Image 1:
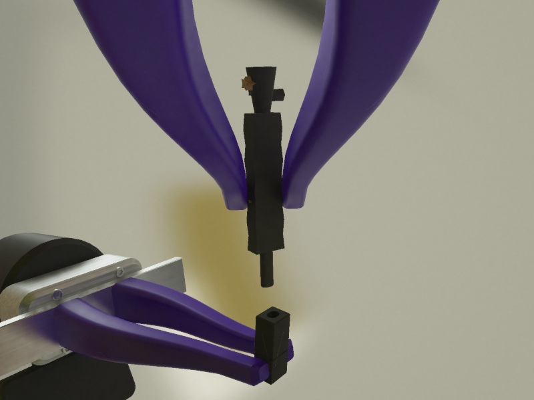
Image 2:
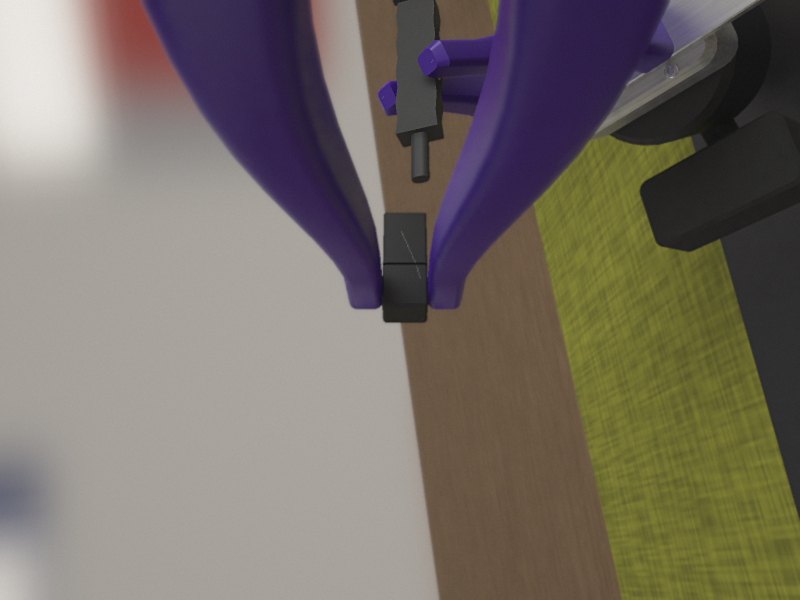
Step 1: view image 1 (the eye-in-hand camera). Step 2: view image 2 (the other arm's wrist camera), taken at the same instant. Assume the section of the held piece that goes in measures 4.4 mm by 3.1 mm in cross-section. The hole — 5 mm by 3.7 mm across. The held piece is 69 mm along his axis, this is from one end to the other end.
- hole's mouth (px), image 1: (273, 314)
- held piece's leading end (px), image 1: (267, 285)
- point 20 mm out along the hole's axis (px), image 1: (275, 260)
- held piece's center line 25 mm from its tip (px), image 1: (265, 211)
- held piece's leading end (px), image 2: (420, 179)
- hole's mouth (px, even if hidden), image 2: (405, 222)
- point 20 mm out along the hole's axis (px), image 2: (405, 154)
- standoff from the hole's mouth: 12.0 mm
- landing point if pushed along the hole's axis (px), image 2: (421, 221)
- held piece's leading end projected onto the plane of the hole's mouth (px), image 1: (265, 318)
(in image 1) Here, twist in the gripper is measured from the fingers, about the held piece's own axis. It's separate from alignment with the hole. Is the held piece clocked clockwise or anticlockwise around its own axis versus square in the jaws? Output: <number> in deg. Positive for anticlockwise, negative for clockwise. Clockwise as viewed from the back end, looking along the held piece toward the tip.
32
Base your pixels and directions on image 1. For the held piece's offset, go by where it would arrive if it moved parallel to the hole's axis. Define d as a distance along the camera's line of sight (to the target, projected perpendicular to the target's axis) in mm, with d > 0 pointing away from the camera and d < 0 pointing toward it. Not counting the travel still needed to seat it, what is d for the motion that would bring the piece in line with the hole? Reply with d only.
2.7
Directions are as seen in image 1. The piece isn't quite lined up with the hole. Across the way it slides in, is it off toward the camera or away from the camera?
toward
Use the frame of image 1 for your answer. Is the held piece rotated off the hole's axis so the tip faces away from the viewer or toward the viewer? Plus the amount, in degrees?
3 deg toward
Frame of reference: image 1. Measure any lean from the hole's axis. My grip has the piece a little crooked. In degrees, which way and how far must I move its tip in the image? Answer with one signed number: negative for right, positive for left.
4°
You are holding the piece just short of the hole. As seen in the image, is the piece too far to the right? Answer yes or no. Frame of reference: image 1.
No
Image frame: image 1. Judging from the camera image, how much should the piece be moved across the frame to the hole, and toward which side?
2.5 mm toward the right
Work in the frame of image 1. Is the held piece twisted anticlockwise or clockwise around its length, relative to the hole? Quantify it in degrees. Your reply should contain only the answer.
20 deg clockwise
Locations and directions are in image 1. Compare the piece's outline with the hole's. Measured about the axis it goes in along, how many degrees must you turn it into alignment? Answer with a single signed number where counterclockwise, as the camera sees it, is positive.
+20 degrees
